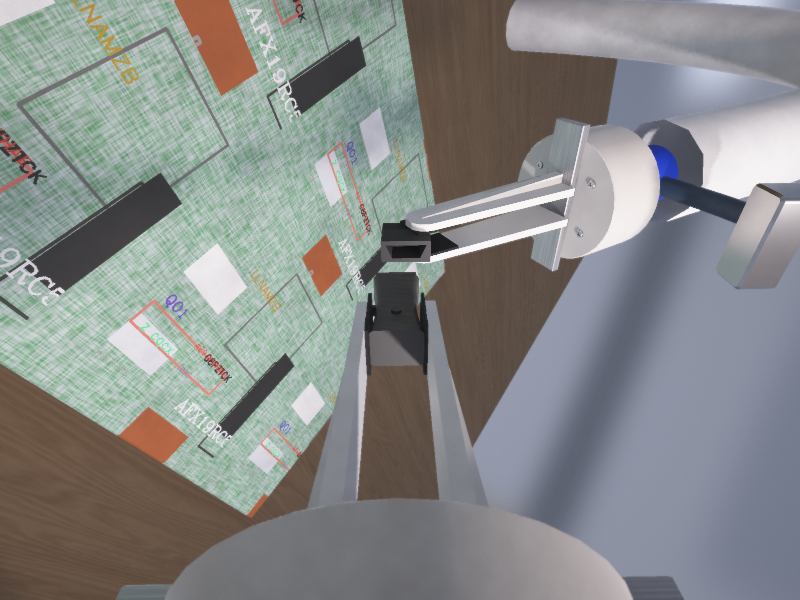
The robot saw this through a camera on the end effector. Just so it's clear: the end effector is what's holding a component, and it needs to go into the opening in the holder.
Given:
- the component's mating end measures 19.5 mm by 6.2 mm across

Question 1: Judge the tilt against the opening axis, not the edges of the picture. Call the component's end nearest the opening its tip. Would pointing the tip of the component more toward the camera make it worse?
No
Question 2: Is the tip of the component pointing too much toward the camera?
No
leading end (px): (396, 277)
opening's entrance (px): (405, 251)
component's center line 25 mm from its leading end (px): (396, 302)
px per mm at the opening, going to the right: 1.8
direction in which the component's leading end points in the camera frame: [-0.01, -0.48, 0.88]
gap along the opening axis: 28.0 mm
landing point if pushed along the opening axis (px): (397, 250)
